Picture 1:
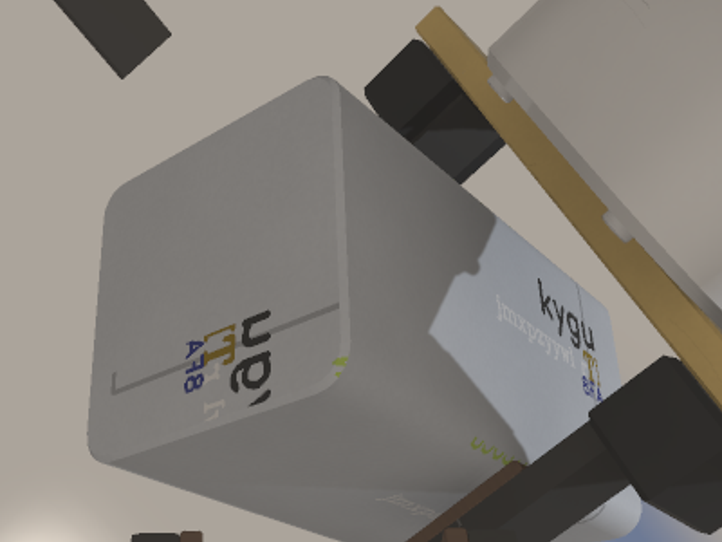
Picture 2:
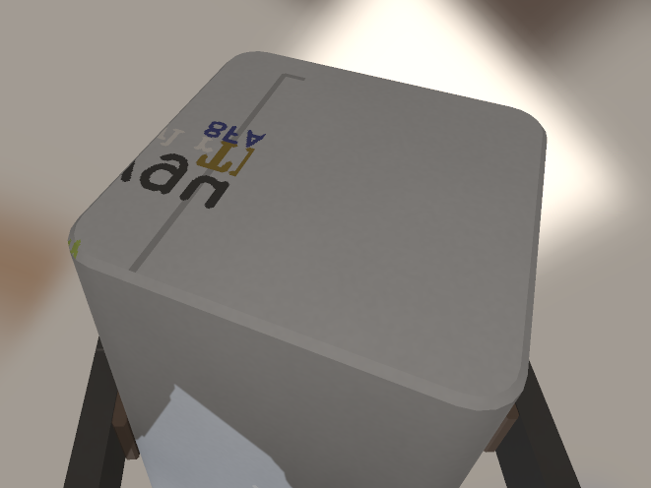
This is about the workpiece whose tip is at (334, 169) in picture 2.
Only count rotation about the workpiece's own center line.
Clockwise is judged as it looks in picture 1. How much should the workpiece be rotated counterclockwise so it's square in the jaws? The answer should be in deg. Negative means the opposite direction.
24

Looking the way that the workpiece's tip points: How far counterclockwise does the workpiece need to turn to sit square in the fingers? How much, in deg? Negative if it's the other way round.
-24

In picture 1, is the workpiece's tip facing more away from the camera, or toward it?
toward

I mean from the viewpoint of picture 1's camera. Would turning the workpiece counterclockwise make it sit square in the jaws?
yes

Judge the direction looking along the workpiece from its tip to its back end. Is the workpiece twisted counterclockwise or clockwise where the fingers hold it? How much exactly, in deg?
clockwise, 24°
